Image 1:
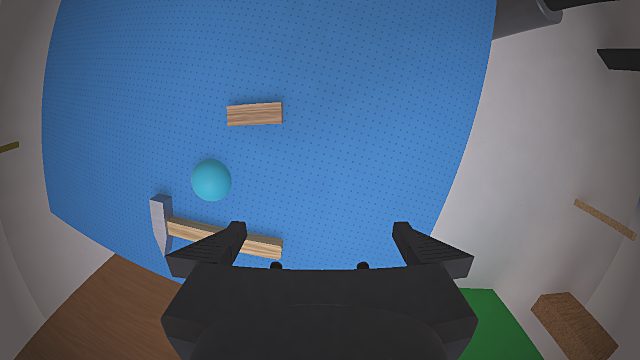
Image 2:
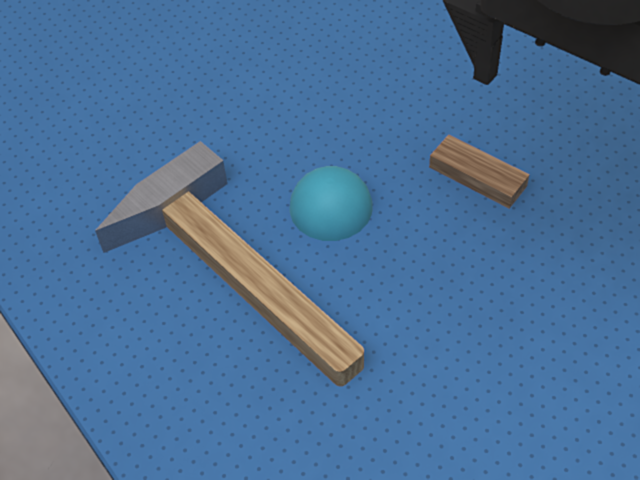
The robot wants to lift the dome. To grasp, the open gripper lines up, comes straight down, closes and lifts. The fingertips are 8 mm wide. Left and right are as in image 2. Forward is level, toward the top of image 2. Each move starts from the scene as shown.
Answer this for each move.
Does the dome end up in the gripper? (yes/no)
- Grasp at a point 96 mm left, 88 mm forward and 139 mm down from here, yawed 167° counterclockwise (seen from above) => no
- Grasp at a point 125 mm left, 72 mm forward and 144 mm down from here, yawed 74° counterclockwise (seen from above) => no
